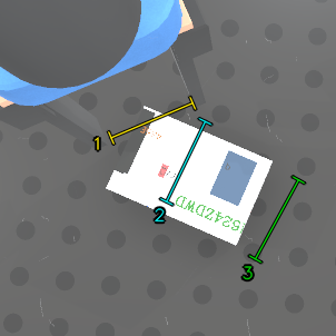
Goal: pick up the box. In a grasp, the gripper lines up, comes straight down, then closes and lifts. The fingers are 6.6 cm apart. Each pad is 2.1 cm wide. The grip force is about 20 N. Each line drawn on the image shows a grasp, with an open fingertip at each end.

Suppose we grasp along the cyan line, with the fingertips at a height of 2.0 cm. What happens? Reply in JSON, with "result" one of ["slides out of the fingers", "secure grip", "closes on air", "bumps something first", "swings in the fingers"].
{"result": "bumps something first"}
